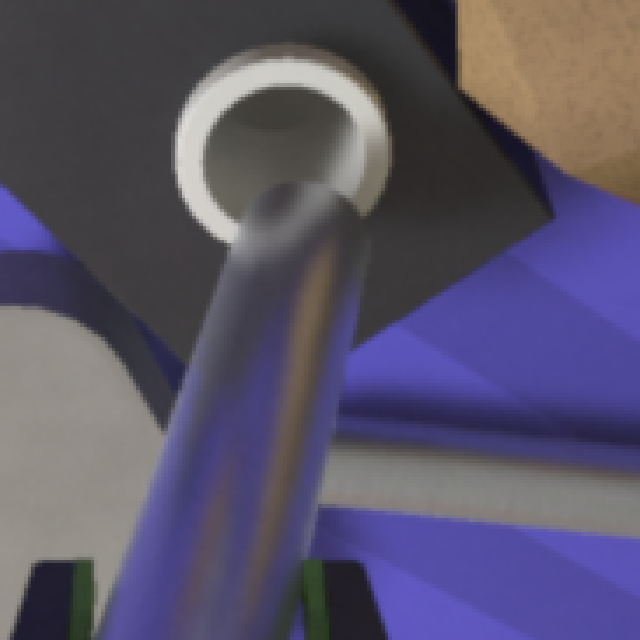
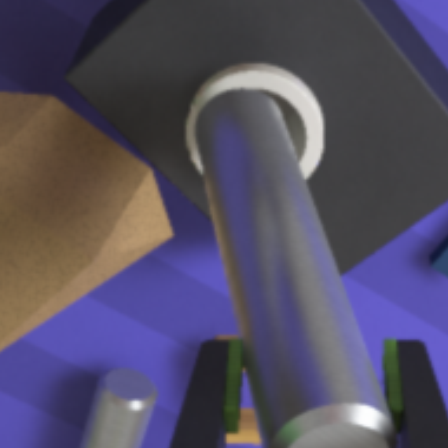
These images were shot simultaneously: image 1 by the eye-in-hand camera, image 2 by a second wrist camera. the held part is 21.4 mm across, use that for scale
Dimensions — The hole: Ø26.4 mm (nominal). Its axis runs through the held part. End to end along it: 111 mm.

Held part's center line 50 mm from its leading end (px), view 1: x=257, y=410
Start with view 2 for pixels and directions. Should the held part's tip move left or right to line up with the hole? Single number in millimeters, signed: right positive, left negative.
4.4
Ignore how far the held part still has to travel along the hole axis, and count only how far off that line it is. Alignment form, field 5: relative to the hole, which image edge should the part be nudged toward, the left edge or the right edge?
Right edge
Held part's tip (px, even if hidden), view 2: x=238, y=126
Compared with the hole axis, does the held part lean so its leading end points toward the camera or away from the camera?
Toward
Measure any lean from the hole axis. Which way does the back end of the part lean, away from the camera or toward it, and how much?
Away from the camera, 2 degrees.
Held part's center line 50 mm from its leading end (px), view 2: x=271, y=243
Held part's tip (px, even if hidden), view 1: x=304, y=238
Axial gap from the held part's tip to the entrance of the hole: 10.1 mm
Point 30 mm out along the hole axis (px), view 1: x=292, y=263
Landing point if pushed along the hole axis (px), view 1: x=301, y=206
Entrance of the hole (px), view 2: x=254, y=138
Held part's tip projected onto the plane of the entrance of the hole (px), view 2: x=240, y=108
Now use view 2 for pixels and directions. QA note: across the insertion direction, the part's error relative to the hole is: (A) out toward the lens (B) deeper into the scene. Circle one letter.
A
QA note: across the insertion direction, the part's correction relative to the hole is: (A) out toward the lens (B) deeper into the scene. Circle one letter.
B
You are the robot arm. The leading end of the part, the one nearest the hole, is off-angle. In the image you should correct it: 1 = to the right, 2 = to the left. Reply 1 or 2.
1
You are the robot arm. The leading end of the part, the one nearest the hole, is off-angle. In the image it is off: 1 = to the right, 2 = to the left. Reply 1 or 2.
2
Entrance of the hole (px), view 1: x=283, y=162
